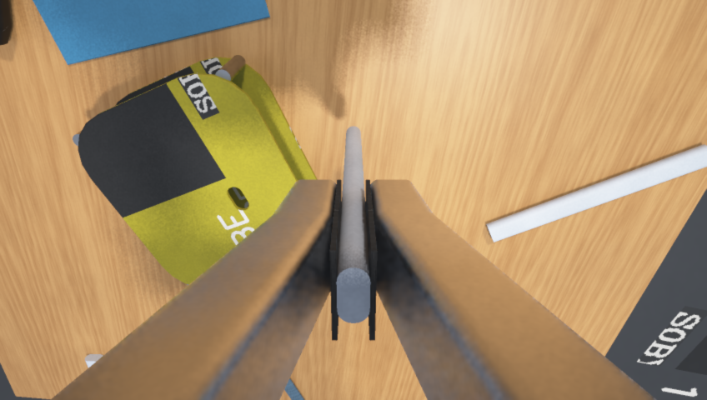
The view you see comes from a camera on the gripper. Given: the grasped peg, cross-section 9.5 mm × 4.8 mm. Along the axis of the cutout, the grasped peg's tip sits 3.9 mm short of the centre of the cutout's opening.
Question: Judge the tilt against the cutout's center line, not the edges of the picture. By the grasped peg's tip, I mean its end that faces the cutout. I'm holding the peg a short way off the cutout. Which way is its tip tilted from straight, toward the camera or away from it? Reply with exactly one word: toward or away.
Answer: away
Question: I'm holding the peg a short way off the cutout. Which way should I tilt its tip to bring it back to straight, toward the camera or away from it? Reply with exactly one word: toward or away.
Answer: toward
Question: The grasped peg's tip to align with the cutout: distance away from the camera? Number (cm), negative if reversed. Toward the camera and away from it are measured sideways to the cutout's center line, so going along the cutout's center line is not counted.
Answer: 3.76
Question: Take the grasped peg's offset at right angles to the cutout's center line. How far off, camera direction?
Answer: 37.6 mm too close to the camera.
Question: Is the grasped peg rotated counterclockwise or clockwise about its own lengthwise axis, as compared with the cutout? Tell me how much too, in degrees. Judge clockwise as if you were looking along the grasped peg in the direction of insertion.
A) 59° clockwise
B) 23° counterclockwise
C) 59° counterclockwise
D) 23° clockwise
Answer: D
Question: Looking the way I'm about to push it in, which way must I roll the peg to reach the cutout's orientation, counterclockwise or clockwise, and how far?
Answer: Counterclockwise, 23°.
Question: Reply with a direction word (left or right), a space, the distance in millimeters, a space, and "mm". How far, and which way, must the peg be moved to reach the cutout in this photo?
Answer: left 31.9 mm
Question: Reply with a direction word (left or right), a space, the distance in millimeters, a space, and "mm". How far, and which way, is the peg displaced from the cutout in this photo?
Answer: right 31.9 mm
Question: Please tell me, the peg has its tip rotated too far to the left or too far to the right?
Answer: Too far to the right.
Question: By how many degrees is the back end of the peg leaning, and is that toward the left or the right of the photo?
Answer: 2°, toward the left.
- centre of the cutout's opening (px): [237, 199]
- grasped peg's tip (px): [353, 140]
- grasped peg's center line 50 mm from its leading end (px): [353, 198]
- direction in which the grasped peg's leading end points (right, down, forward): [0.00, -0.38, 0.92]
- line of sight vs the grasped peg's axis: 15°
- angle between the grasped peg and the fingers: 0°
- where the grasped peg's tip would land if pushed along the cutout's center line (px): [353, 135]
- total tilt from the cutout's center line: 8°
